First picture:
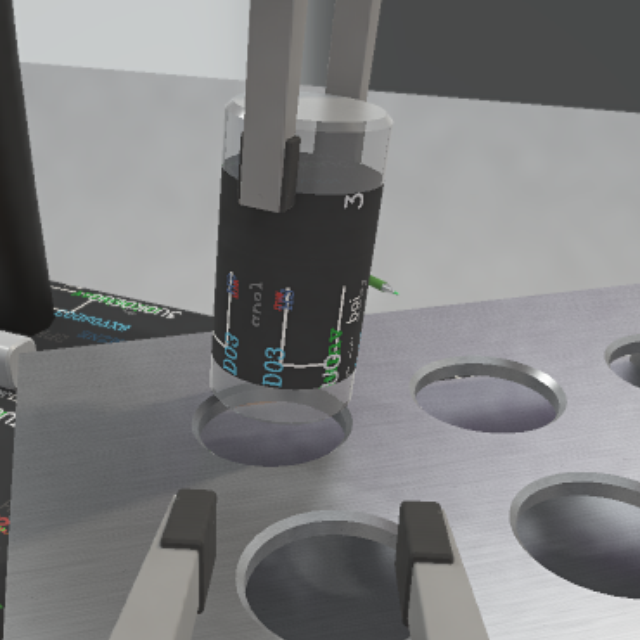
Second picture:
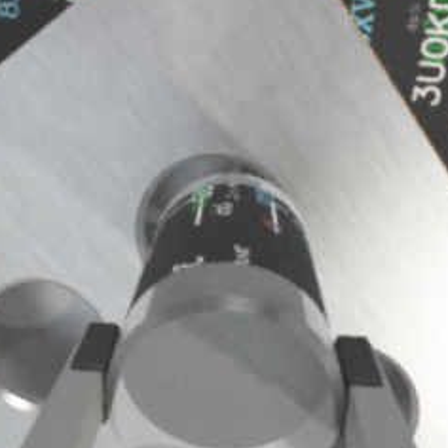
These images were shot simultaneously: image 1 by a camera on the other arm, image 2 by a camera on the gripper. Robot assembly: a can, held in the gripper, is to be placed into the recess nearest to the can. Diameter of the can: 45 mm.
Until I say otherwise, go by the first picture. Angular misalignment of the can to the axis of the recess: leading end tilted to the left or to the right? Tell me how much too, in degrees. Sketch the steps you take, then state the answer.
Leading end at (280, 391)
50 mm back along its center line: (296, 239)
If it were straight, that would be at (279, 240)
The difference has a component of 16.9 px to the right
At about 3.49 px/mm, that's 16.9 / 3.49 = 4.8 mm
Its tail end leans asin(4.8 / 50) = 6° that way, so its leading end points to the left
Answer: left, 6°

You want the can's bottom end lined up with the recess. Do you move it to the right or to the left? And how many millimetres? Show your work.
Leading end at (280, 391), recess at (272, 420)
Gap along the axis ≈ 7.6 mm
Pushed straight in, it lands at (280, 411)
Its miss has a component of 8.5 px to the right
Scale that way ≈ 3.13 px/mm
Offset = 8.5 / 3.13 = 2.7 mm
Answer: left, 2.7 mm

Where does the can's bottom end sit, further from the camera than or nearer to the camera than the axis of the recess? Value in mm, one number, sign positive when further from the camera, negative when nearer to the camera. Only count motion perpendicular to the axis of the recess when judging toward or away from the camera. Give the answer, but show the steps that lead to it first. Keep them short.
The first picture: leading end at (280, 391), recess at (272, 420)
The second picture: leading end at (230, 243), recess at (214, 234)
Let g be the gap along the axis, d the offset away from the first picture's camera, and s the offset to the right in the first picture
s ≈ 2.7 mm
In the first picture it looks 9.2 mm out along the axis: 0.85 g + 0.53 d = 9.2
In the second picture it looks 0.8 mm out along the axis: 0.28 g - 0.64 d + 0.72 s = 0.8
Solving: g = 7.6 mm, d = 5.1 mm
Answer: 5.1

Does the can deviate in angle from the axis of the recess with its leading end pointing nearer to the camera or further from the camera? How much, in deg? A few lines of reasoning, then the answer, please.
If it were straight, the can would be seen about 60° from end-on
It's seen about 61° from end-on
Its tail end leans 61 - 60 = 1° further from the camera, so its leading end points nearer to the camera
Answer: nearer, 1°
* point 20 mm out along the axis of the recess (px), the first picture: (271, 364)
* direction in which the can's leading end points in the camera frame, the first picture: [-0.08, 0.86, 0.50]
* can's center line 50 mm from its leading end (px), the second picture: (227, 319)
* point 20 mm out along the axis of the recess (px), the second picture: (207, 253)
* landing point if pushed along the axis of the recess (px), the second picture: (232, 236)
